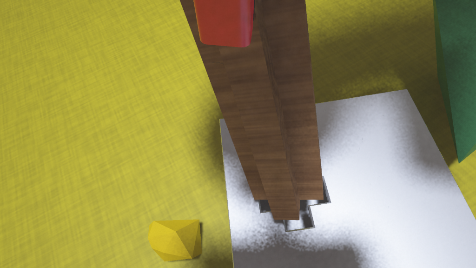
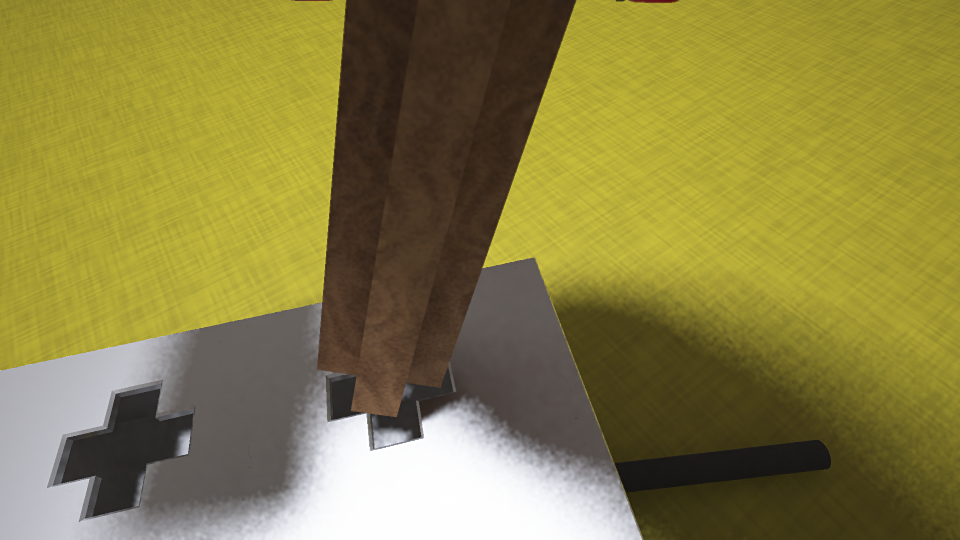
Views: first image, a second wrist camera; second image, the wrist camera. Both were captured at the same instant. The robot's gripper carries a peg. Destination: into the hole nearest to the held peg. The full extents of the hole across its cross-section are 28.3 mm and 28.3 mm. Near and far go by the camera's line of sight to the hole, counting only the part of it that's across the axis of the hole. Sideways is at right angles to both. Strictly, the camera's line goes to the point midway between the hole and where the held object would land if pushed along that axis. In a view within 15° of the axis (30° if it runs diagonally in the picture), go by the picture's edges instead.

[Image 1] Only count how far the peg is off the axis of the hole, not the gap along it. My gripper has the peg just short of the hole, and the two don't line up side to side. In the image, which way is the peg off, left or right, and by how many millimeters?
Left, 2.0 mm

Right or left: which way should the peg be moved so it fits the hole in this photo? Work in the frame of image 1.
right

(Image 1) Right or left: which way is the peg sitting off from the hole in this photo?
left

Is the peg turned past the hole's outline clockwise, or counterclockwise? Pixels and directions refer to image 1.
clockwise

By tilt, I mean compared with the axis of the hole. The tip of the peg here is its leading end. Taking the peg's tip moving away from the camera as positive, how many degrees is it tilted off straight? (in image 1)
-17°

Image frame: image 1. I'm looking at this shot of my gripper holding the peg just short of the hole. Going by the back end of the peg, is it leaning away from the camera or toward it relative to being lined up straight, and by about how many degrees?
Away from the camera, 17°

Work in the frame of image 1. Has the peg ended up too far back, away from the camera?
No

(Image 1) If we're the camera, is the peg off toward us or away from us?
toward us

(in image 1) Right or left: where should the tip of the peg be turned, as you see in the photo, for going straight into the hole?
left

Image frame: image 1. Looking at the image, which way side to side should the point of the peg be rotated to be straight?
Left
